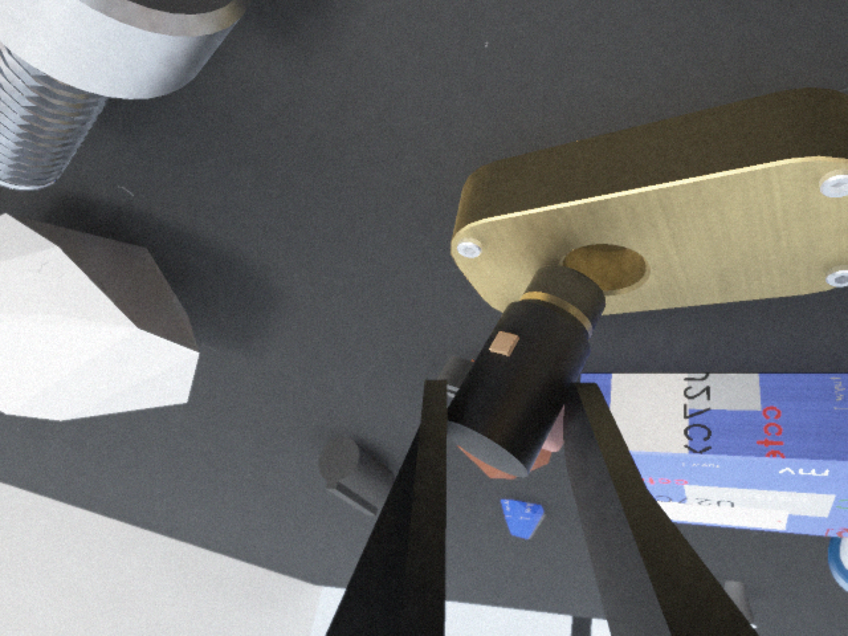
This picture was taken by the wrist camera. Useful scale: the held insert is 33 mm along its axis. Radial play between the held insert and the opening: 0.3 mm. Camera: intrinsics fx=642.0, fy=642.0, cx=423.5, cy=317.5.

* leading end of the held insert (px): (570, 288)
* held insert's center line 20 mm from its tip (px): (520, 380)
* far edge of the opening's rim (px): (600, 293)
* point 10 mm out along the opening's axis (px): (599, 320)
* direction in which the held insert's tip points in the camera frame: [0.50, -0.80, 0.34]
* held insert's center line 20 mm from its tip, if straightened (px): (561, 389)
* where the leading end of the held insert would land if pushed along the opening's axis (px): (572, 277)
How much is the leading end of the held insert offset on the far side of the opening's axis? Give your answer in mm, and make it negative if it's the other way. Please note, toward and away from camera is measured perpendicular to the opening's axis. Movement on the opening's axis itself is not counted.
+2
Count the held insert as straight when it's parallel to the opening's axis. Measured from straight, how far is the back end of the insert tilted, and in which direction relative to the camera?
3°, away from the camera
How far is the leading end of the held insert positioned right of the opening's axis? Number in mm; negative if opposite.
-5
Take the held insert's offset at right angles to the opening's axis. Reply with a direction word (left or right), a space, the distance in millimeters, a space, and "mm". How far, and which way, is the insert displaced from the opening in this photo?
left 5 mm
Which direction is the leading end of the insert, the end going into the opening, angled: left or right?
right
